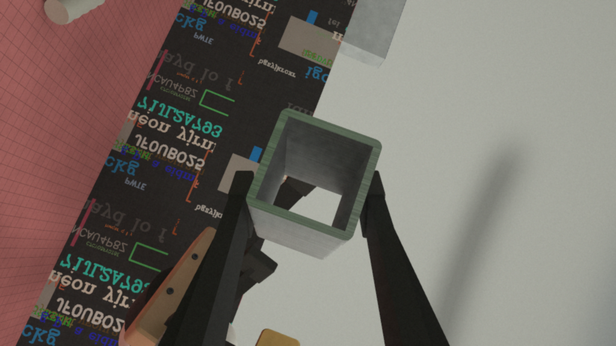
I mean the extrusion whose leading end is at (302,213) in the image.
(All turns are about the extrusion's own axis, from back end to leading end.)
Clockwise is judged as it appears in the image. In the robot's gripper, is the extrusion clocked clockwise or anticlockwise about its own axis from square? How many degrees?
20° clockwise
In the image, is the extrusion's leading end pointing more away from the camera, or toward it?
away
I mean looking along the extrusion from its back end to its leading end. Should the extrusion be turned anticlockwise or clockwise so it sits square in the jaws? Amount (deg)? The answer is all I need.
20° anticlockwise
